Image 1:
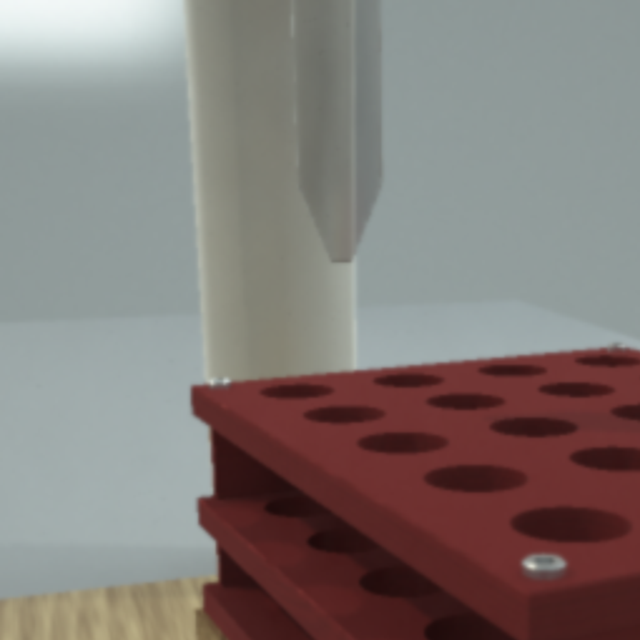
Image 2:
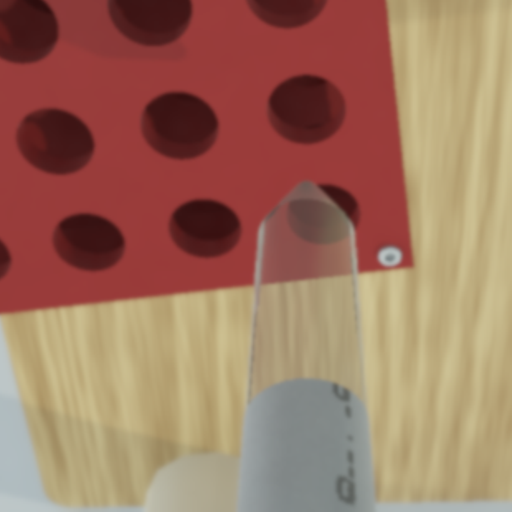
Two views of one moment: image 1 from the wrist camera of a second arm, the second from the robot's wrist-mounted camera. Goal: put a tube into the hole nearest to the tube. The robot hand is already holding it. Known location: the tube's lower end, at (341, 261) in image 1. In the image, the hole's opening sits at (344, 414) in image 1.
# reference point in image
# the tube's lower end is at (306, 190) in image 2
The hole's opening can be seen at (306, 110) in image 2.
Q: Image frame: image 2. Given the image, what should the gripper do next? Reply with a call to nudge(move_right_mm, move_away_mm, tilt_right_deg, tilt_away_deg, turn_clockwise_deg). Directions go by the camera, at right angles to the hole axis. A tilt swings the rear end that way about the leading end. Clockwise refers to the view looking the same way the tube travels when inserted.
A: nudge(0.1, -0.1, 0, 0, 0)
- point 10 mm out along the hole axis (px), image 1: (343, 365)
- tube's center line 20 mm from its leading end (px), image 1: (339, 156)
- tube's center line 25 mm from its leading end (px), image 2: (306, 277)
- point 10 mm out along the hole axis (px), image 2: (306, 133)
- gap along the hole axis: 30.6 mm
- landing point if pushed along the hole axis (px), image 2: (306, 110)
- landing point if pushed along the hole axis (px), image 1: (344, 414)
